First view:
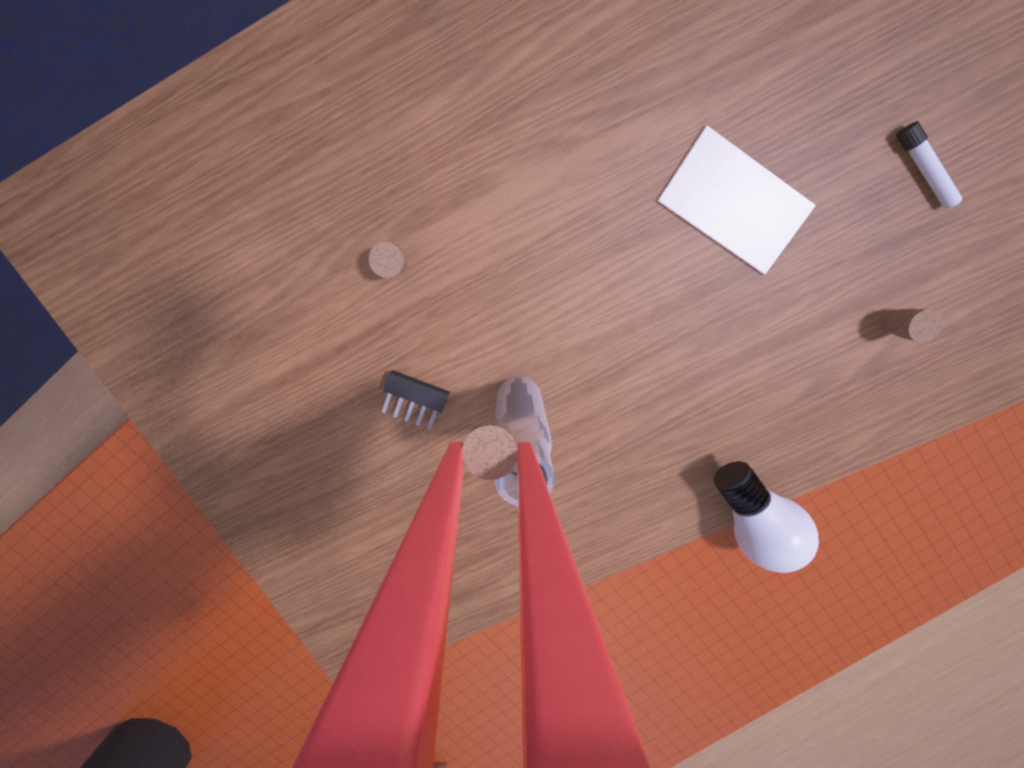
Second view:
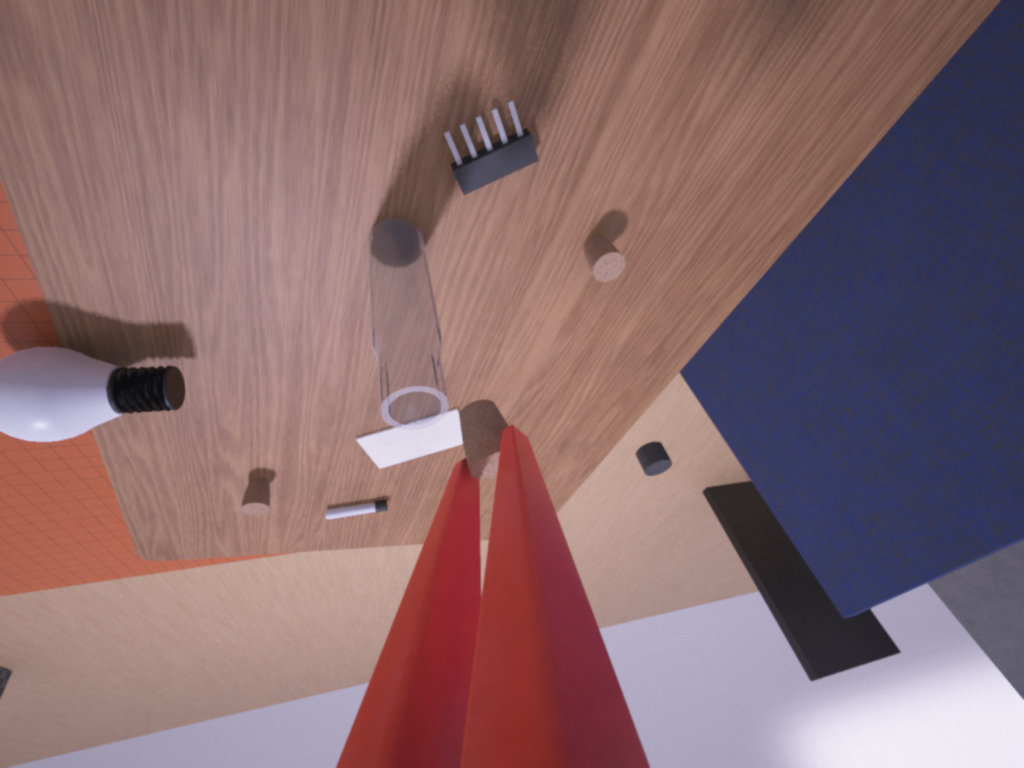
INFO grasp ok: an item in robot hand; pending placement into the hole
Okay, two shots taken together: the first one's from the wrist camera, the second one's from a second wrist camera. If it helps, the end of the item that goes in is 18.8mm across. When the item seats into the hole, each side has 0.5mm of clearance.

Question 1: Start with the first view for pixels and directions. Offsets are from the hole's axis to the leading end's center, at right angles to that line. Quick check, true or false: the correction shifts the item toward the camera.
False
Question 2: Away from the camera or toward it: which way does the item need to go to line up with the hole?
away
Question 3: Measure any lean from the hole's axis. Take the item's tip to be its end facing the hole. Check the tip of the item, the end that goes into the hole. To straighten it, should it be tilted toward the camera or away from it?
Toward the camera
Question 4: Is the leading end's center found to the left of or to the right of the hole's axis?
Left
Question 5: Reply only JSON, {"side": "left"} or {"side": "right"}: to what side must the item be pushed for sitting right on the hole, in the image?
{"side": "right"}
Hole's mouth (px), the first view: (524, 480)
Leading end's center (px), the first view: (493, 437)
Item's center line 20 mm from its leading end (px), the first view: (490, 449)
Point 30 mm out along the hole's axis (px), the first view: (527, 519)
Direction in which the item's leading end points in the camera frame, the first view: [0.00, -0.10, 0.99]
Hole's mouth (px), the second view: (415, 409)
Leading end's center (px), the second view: (477, 411)
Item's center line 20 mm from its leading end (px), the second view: (493, 455)
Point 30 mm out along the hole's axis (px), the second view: (423, 478)
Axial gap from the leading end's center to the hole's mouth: 1.3 mm
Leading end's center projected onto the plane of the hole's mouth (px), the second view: (476, 408)
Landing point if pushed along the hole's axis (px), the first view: (493, 435)
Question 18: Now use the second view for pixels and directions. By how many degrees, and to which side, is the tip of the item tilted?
6.1° to the left
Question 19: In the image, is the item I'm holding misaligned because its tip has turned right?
No
